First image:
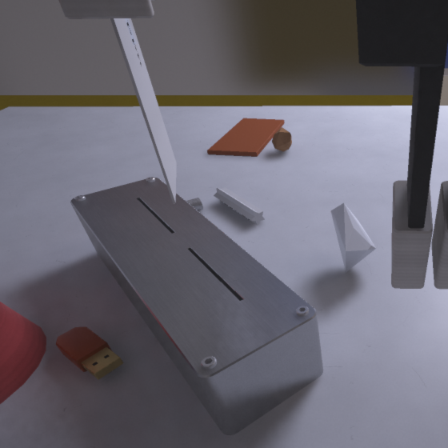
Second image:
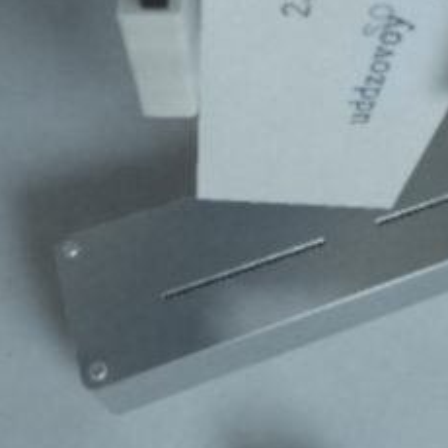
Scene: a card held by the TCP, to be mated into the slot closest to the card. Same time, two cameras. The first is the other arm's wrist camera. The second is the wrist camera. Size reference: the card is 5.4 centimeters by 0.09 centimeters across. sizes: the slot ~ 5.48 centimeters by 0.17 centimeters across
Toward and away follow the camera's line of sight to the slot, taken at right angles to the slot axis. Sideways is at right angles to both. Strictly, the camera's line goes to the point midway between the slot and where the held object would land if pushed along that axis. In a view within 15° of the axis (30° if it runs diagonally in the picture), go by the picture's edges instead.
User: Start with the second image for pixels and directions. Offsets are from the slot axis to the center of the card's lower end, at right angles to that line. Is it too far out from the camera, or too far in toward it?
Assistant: Too far out from the camera, 4.9 mm.
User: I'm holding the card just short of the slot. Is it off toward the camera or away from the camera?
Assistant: It's off away from the camera.
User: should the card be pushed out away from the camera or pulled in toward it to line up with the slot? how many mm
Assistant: pulled in toward the camera, 4.9 mm
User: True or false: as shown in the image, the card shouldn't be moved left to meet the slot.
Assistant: False
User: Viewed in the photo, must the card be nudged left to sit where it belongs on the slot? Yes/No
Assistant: Yes
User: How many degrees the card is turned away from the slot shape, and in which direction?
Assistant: 20.7° clockwise
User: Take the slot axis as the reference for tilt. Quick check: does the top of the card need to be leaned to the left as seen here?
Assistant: Yes.
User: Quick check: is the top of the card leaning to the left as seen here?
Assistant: No.
